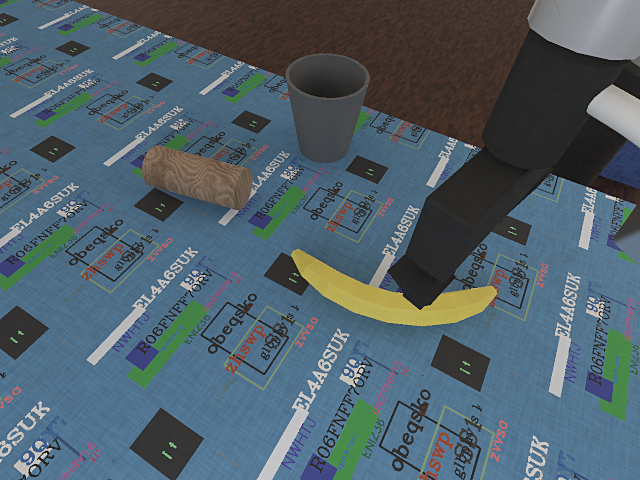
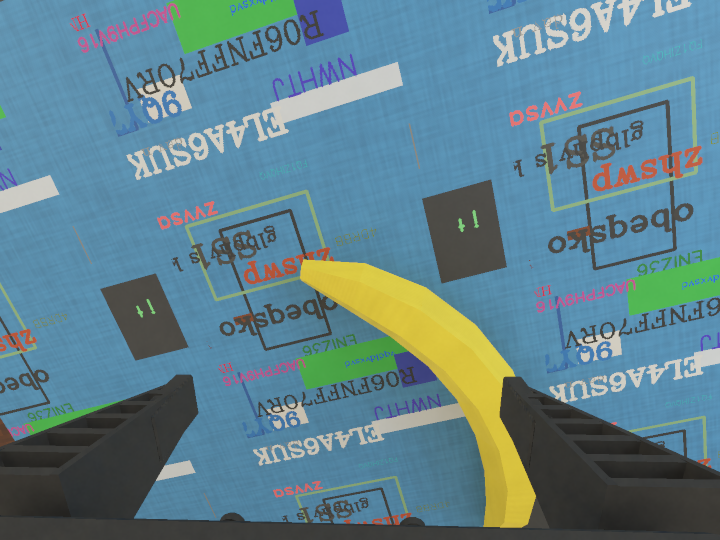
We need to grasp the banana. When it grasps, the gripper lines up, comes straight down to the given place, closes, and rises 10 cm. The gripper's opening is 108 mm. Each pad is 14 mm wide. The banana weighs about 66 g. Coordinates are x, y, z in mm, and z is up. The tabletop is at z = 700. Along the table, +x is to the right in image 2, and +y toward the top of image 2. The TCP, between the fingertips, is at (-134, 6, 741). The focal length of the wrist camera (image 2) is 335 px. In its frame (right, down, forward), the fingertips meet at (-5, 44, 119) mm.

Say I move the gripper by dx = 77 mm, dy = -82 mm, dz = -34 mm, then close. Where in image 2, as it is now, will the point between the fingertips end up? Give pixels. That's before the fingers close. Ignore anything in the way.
(504, 499)

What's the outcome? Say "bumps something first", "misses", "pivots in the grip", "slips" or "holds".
holds

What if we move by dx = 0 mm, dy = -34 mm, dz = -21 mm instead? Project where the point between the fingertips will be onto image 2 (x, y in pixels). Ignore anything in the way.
(350, 432)

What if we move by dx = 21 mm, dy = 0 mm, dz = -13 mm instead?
(401, 375)

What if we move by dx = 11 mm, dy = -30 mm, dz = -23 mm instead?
(374, 422)

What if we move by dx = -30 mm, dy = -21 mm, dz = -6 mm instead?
(271, 430)

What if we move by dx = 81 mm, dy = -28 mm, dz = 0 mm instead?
(566, 467)
